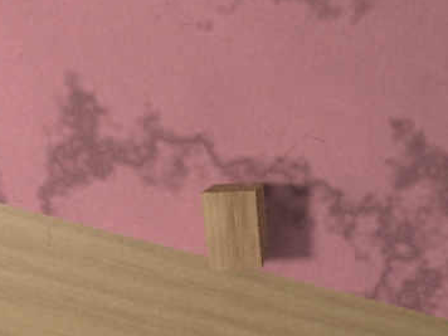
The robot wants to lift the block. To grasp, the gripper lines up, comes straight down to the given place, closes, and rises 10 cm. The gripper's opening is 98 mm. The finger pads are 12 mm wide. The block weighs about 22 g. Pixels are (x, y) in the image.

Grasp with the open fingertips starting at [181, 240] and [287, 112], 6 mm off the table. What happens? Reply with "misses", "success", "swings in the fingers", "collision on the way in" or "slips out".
slips out
